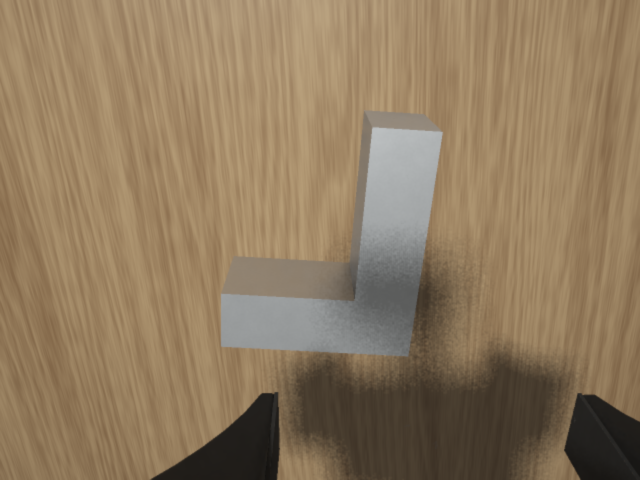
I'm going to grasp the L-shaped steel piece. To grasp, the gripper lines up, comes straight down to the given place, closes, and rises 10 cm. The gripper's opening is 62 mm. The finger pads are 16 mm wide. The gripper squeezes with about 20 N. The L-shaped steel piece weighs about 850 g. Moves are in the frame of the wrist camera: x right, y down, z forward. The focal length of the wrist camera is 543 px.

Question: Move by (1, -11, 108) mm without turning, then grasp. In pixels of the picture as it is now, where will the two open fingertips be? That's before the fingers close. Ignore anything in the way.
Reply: (302, 307) and (452, 308)

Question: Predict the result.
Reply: A finger hits the L-shaped steel piece on the way in.
